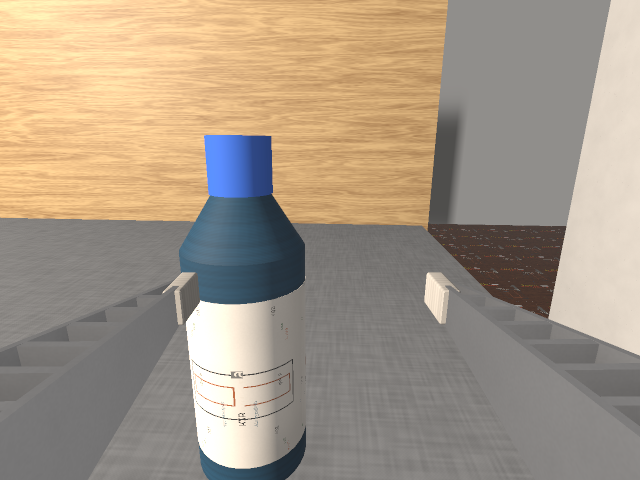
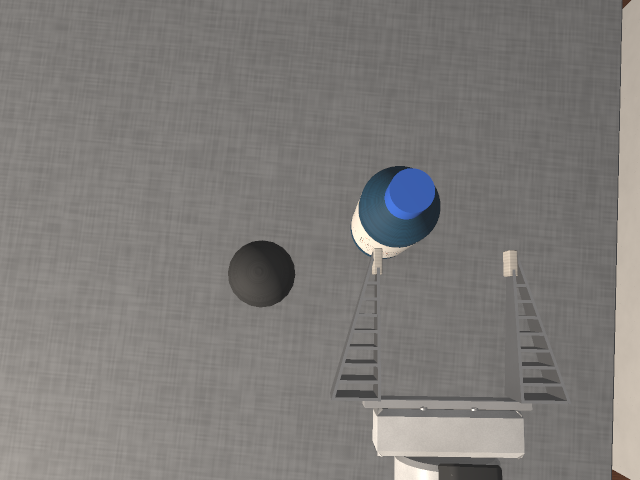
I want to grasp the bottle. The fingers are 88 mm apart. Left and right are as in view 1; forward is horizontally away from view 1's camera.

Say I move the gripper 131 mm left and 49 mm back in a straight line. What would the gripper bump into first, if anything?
Nothing
